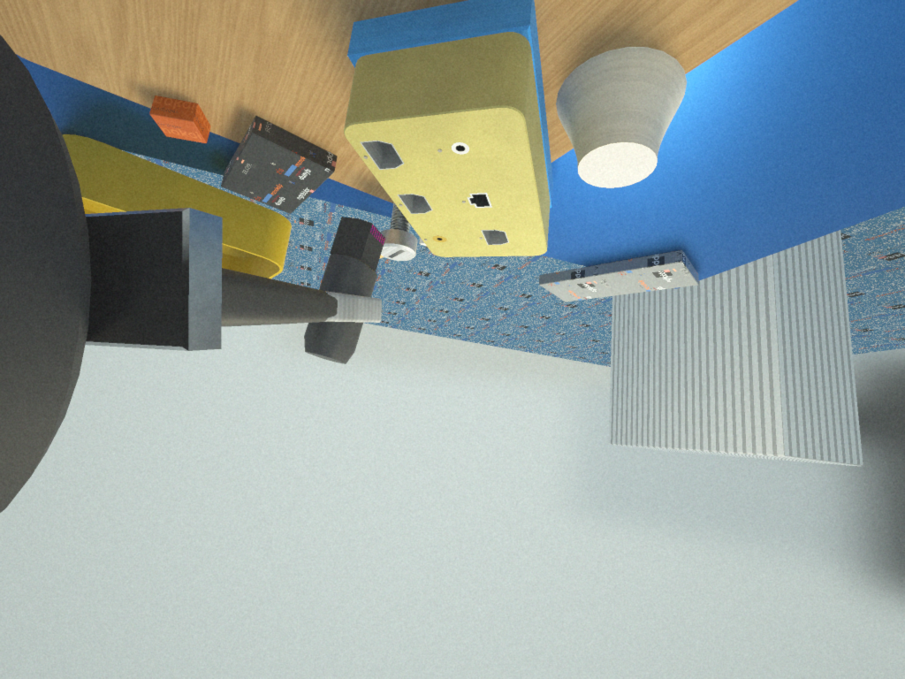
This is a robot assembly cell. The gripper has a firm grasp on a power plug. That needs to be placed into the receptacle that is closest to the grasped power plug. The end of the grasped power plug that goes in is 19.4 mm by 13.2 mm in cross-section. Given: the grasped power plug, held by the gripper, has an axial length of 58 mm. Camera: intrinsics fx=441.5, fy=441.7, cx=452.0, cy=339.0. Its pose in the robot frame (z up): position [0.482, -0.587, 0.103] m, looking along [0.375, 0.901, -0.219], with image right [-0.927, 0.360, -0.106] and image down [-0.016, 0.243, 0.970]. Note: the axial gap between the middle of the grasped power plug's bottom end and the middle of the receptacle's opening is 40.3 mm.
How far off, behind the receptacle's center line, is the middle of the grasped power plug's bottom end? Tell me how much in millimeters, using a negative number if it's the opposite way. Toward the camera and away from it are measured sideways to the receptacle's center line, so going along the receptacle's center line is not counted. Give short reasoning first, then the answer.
Leading end at (365, 229), receptacle at (384, 155)
Gap along the axis ≈ 40.3 mm
Pushed straight in, it lands at (379, 147)
Its miss has a component of 6.4 px toward the viewer
Scale that way ≈ 1.31 px/mm
Offset = 6.4 / 1.31 = 4.9 mm
Answer: -4.9
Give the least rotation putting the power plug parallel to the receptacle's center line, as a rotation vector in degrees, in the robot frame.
[-1, -8, 0]
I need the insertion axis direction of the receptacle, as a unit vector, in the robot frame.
[0.00, 0.00, -1.00]
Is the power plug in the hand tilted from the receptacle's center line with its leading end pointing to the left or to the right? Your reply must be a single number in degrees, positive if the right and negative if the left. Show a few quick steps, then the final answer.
Leading end at (365, 229)
50 mm back along its center line: (331, 339)
If it were straight, that would be at (347, 341)
The difference has a component of 16.2 px to the left
At about 2.52 px/mm, that's 16.2 / 2.52 = 6.4 mm
Its rear end leans asin(6.4 / 50) = 7° that way, so its leading end points to the right
Answer: 7
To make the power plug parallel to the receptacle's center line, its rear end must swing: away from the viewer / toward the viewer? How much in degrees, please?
4° toward
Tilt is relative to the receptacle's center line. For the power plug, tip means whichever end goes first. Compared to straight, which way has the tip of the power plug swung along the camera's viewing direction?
Toward the camera
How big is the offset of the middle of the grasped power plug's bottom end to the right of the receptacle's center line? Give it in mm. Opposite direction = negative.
-2.8
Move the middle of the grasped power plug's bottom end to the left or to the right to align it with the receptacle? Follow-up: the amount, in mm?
2.8 mm right
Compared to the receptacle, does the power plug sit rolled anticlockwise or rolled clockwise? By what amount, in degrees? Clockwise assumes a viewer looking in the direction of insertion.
0°
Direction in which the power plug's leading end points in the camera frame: [0.25, -0.95, 0.18]
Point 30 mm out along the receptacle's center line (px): (374, 213)
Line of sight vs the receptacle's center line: 56°
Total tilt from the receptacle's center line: 8°
